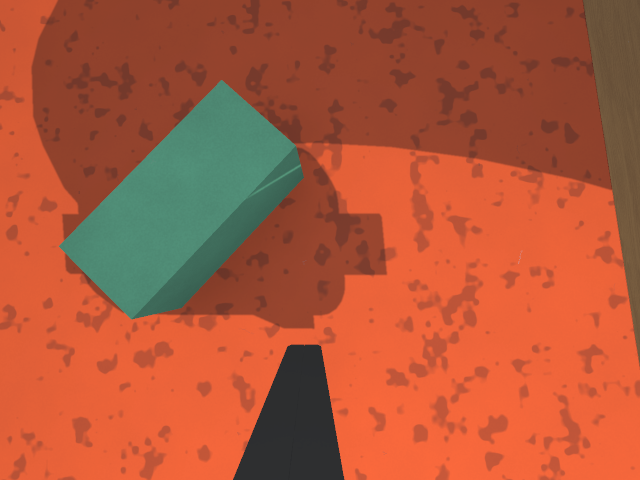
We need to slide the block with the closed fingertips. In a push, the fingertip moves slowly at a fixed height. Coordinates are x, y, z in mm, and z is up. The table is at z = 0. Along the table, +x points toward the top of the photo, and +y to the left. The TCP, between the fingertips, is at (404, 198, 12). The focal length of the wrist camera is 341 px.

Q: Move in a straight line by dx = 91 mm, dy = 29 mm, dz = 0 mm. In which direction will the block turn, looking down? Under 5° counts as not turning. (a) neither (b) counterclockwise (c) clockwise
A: b

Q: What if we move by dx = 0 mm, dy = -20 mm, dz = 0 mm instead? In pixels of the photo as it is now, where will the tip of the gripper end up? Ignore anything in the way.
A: (351, 348)

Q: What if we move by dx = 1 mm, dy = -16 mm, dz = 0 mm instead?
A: (341, 345)

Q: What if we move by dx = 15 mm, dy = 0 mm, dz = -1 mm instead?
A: (305, 312)

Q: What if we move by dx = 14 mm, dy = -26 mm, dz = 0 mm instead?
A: (366, 314)
